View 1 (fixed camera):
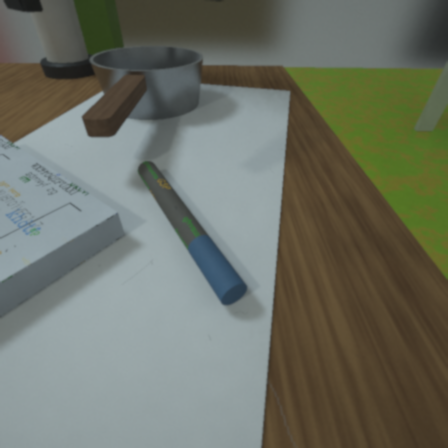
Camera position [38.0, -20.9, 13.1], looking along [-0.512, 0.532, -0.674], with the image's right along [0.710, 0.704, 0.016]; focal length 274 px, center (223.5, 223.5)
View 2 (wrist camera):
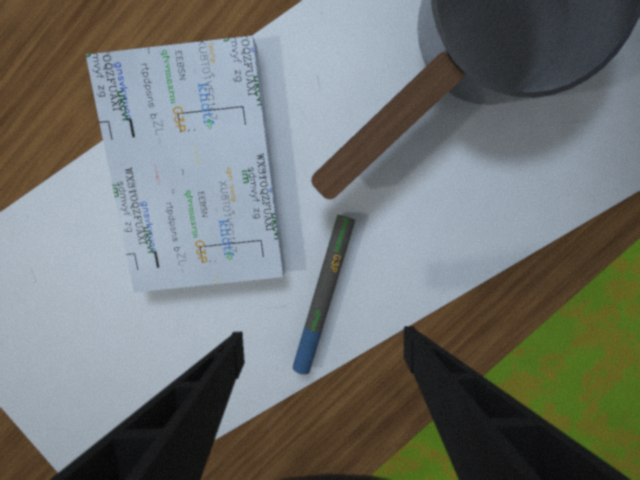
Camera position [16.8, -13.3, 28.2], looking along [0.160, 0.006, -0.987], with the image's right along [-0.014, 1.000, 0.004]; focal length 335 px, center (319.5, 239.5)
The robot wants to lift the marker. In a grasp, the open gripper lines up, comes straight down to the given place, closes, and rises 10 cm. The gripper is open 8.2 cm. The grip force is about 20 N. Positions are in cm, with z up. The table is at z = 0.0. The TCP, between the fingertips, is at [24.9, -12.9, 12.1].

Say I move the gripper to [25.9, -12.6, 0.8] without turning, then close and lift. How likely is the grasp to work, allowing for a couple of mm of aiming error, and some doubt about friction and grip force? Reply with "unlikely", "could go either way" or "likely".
could go either way

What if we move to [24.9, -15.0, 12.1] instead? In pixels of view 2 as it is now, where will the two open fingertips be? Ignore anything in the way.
[203, 346] and [362, 341]

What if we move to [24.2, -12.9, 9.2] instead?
[254, 312] and [392, 308]
